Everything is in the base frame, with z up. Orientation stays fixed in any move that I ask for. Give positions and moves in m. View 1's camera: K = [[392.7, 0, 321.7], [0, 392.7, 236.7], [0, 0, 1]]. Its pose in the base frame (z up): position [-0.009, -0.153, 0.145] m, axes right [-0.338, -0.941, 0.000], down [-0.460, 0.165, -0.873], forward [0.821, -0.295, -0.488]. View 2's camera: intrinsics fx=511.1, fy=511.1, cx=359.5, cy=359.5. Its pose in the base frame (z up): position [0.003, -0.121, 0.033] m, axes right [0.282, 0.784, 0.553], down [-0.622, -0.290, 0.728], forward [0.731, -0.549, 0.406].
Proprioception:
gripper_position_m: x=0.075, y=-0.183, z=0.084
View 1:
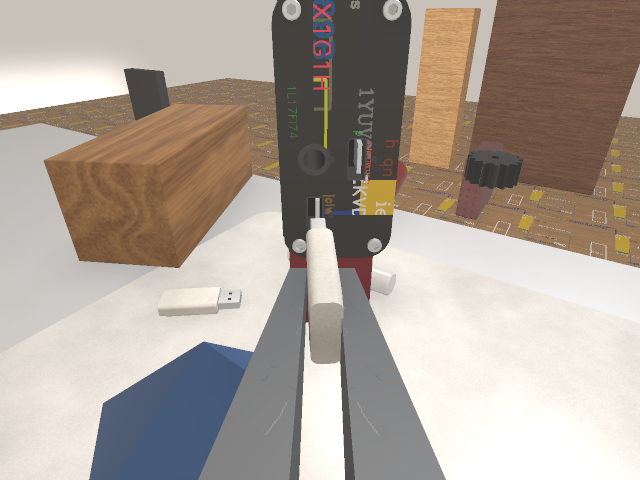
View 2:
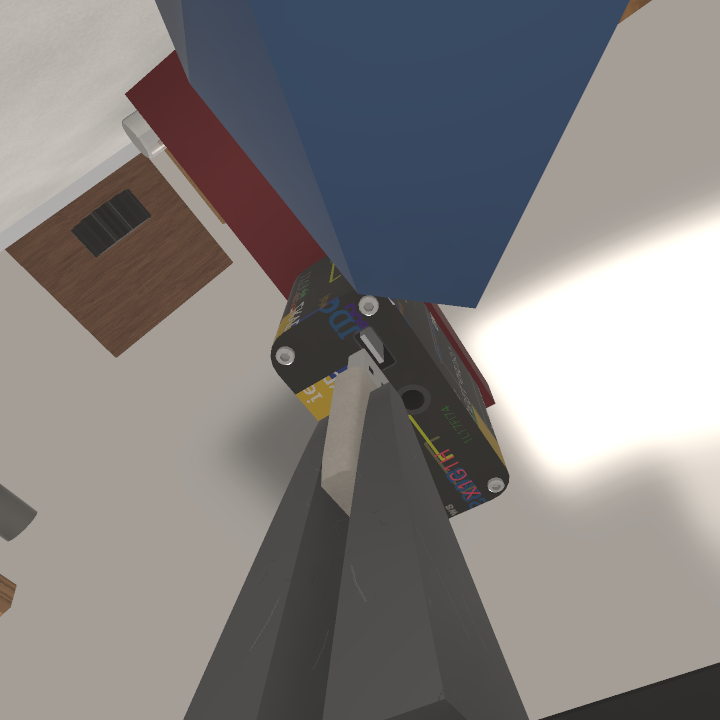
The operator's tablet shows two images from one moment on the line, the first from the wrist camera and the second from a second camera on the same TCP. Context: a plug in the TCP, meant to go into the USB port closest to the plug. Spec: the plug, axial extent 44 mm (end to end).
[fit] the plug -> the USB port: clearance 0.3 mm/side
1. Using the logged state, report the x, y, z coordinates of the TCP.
x=0.075, y=-0.183, z=0.084

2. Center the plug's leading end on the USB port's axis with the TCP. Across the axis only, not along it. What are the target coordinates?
x=0.075, y=-0.182, z=0.085
